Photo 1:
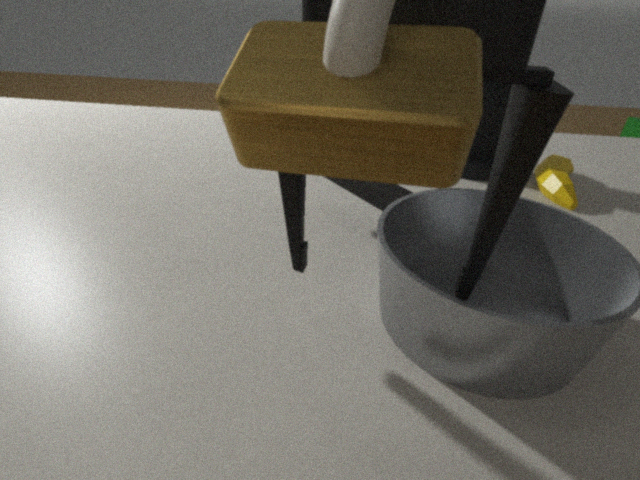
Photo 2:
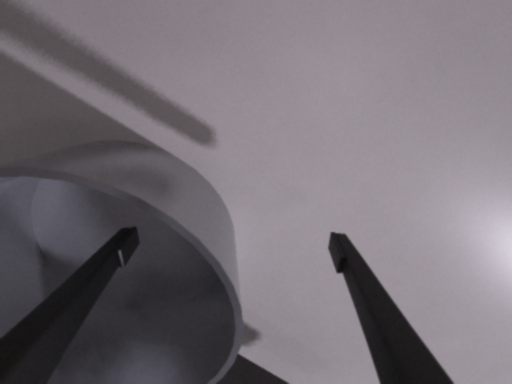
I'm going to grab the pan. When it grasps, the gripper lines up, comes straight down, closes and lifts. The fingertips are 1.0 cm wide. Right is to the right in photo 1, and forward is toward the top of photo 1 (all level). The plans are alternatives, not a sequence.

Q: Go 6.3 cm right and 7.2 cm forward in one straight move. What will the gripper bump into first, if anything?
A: The pan

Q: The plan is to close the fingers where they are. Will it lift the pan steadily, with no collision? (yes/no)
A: no

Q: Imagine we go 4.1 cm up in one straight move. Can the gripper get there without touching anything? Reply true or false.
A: true

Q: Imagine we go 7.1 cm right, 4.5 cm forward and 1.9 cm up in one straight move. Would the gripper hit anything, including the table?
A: Yes.
